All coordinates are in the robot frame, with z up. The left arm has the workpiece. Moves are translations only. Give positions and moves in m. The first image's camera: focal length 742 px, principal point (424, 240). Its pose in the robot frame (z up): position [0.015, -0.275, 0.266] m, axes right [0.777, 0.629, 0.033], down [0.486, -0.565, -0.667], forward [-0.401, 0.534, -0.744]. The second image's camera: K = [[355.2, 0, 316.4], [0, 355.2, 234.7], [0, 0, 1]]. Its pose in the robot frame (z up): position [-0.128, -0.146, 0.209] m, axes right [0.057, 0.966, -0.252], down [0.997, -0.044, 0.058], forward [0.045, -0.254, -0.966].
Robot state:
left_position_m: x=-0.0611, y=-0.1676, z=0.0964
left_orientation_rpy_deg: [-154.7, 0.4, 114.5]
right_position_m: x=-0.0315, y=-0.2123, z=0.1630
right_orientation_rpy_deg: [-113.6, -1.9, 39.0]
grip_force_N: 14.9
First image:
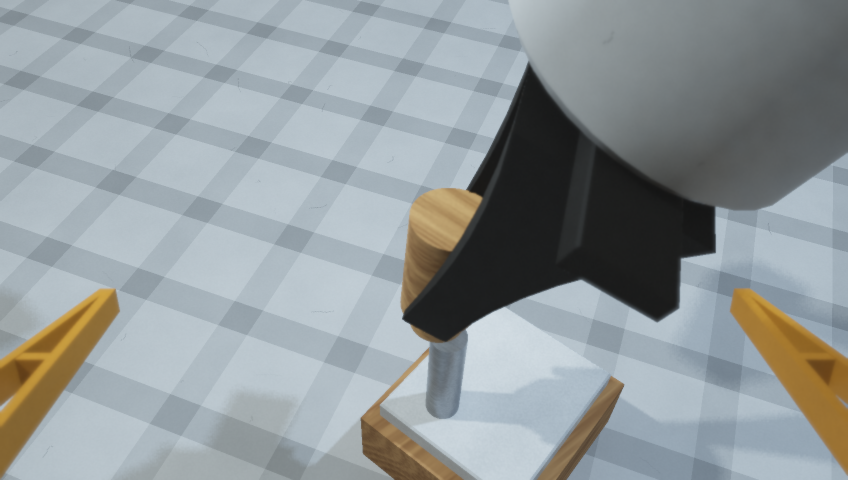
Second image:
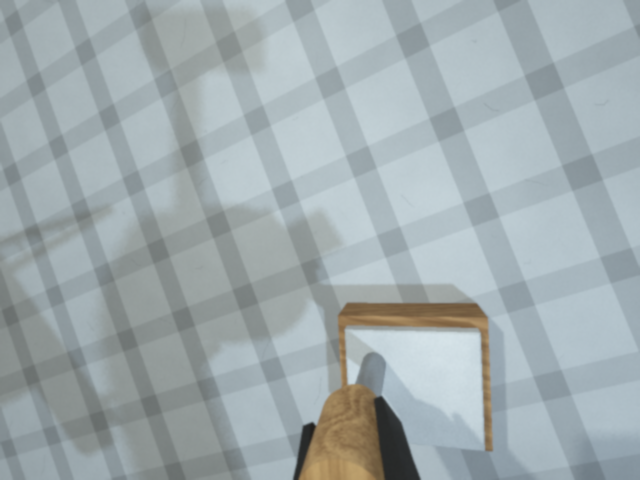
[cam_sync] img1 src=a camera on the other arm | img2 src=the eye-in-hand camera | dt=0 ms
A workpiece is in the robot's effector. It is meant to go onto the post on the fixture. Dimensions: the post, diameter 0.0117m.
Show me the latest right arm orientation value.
[-113.6, -1.9, 39.0]
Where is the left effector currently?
x=-0.0611, y=-0.1676, z=0.0964
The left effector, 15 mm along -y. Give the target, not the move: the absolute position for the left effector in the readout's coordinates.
x=-0.0611, y=-0.1826, z=0.0964
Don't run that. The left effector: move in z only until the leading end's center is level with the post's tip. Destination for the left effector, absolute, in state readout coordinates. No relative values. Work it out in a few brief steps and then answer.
Now at x=-0.0611, y=-0.1676, z=0.0964
Move by x=0.0000, y=0.0000, z=-0.0062
x: -0.0611 + 0.0000 = -0.0611
y: -0.1676 + 0.0000 = -0.1676
z: 0.0964 - 0.0062 = 0.0902
Answer: x=-0.0611, y=-0.1676, z=0.0902
